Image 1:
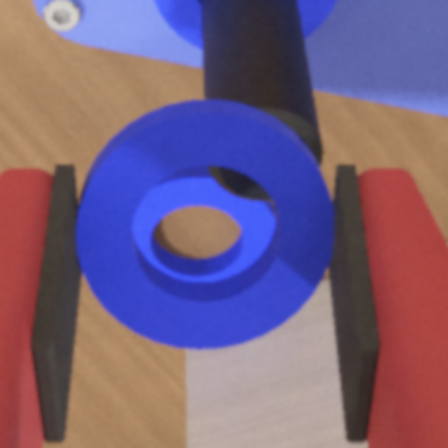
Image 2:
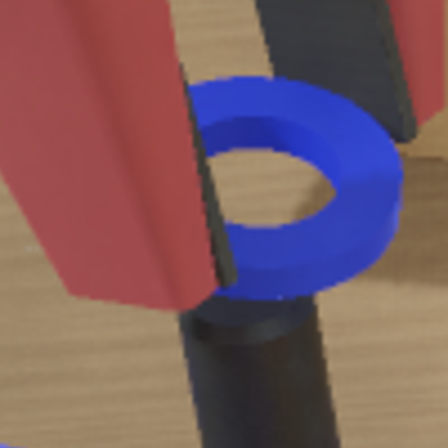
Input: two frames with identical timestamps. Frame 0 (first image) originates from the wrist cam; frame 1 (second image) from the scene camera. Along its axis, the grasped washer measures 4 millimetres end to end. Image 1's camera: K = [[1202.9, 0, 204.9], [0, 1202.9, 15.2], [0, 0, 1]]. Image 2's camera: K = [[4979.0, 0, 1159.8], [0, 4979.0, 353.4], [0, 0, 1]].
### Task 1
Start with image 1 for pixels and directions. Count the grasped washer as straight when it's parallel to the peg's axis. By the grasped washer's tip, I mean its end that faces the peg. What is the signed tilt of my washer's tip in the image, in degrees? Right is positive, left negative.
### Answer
-4°

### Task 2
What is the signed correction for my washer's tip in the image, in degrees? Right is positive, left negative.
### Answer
4°

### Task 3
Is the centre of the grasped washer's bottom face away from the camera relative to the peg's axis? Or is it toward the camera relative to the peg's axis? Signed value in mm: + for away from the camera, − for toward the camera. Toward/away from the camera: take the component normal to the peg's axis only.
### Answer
2.3

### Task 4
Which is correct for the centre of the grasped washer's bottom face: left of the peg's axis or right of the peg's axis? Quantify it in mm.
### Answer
left, 7.3 mm

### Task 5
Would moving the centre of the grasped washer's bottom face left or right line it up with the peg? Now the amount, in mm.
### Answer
right, 7.3 mm

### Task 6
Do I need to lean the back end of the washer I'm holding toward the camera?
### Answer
No.
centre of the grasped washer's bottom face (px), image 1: (203, 216)
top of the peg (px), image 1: (265, 163)
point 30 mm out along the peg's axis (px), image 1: (286, 365)
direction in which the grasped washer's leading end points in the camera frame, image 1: [-0.07, -0.28, 0.96]
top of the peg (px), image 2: (244, 295)
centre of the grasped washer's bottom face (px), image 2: (256, 204)
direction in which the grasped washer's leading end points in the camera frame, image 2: [-0.16, 0.72, 0.68]
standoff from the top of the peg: 5.8 mm
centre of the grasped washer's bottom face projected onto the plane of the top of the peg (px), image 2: (265, 253)
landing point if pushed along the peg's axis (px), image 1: (202, 183)

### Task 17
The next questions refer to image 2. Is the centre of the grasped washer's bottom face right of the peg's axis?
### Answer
yes
